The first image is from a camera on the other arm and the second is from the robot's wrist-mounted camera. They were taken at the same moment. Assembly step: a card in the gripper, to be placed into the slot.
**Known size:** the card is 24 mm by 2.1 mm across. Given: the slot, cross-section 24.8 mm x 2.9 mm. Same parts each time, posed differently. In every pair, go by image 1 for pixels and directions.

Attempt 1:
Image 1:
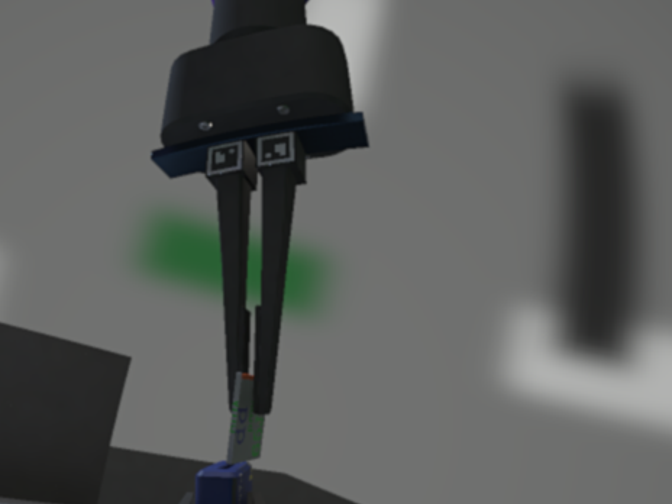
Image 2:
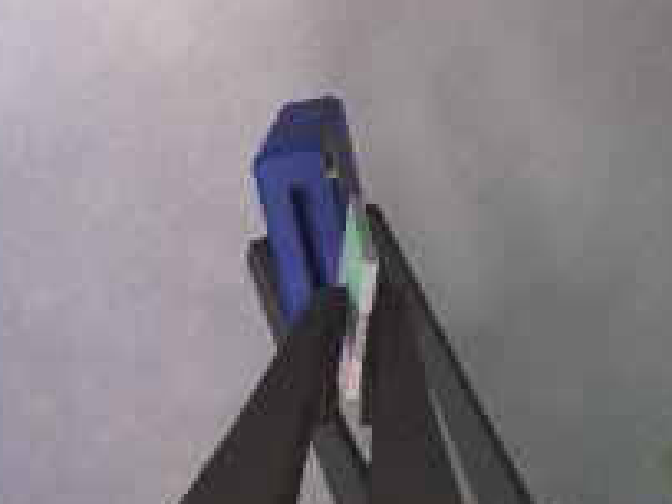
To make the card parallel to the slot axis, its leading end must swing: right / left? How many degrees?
right, 5°
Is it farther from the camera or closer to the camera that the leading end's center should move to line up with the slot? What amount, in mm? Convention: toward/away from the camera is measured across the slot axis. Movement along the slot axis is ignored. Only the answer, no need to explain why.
farther, 2.6 mm
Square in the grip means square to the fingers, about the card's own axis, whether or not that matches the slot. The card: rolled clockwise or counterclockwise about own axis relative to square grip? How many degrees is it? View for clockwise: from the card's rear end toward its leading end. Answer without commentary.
clockwise, 7°
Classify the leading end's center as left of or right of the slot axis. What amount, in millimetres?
right, 6.0 mm

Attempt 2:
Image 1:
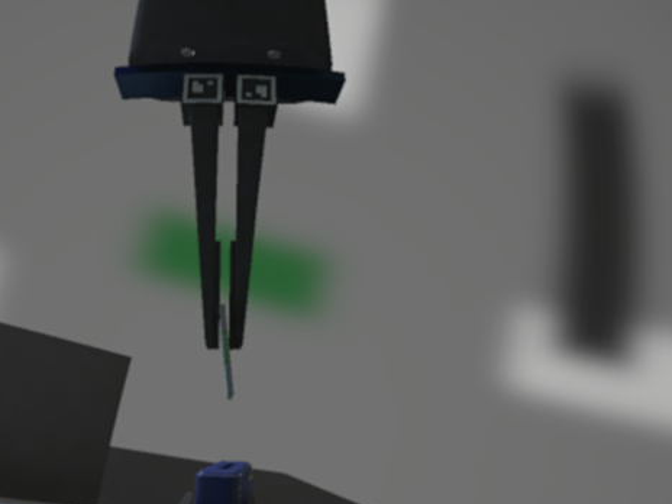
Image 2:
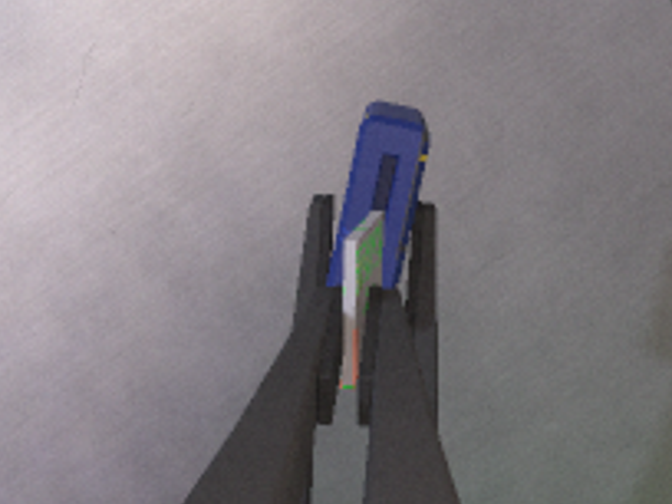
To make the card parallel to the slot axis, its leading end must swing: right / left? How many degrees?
left, 7°
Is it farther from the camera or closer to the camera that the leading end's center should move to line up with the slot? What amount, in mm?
farther, 6.7 mm
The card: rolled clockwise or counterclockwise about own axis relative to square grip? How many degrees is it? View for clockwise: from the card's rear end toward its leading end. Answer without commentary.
0°
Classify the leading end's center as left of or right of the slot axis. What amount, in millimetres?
right, 0.3 mm

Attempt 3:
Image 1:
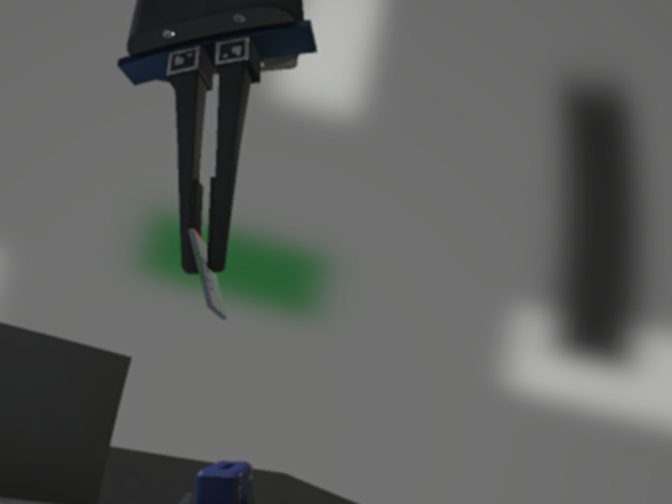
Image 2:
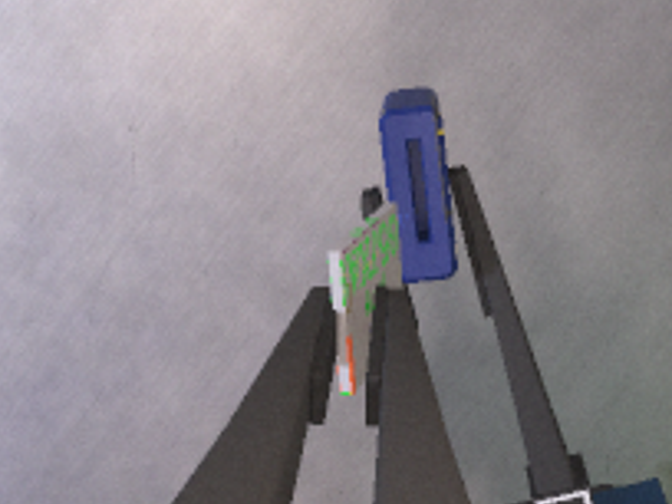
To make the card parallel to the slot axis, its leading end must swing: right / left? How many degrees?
left, 15°
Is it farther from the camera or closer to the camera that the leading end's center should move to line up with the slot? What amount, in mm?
farther, 0.7 mm
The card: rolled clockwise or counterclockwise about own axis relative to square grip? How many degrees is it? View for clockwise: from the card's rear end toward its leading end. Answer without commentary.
counterclockwise, 5°
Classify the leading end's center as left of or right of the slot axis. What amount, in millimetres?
left, 5.1 mm

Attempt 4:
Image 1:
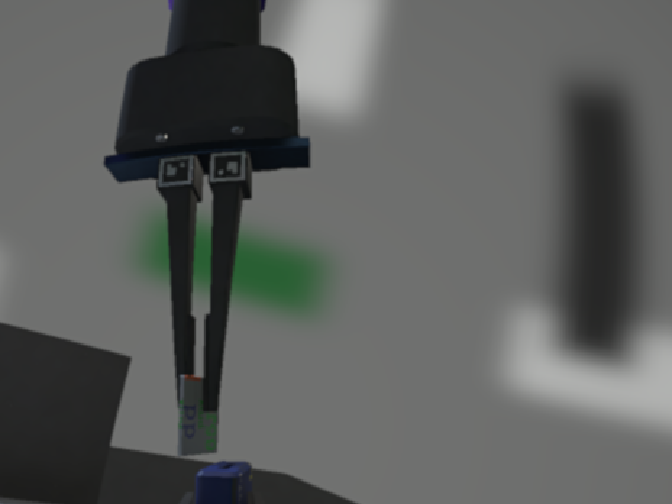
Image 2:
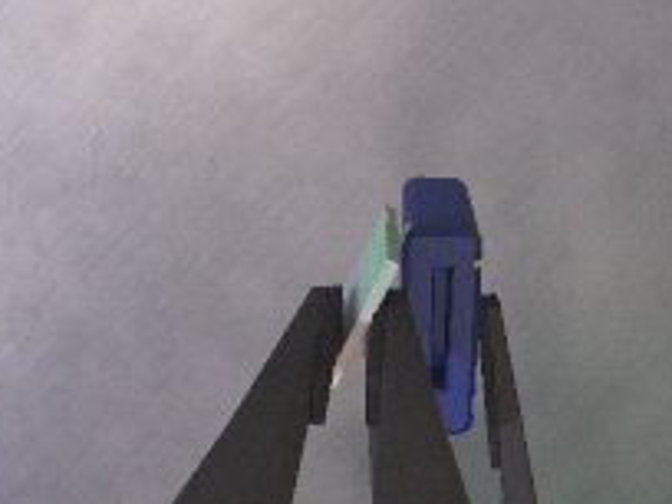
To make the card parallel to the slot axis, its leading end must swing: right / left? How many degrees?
right, 1°
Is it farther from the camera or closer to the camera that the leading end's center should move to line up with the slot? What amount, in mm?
closer, 16.9 mm
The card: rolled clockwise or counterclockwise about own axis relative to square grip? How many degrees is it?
clockwise, 25°
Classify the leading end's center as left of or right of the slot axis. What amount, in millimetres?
left, 11.9 mm

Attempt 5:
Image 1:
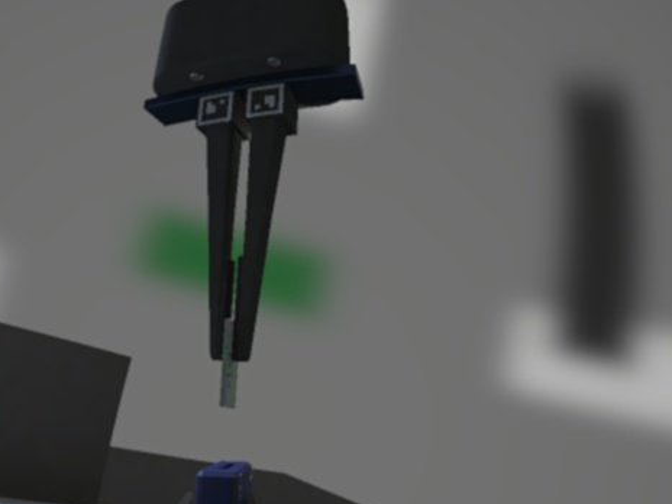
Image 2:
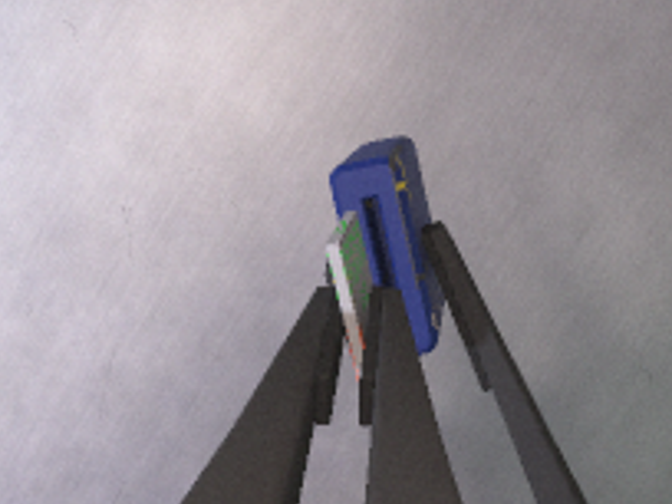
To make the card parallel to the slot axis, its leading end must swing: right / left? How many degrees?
right, 2°
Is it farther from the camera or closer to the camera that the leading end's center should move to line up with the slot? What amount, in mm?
closer, 1.8 mm
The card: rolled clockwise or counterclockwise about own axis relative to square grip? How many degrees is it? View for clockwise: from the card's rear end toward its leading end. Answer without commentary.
counterclockwise, 14°
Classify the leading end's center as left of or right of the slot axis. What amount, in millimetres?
left, 0.5 mm
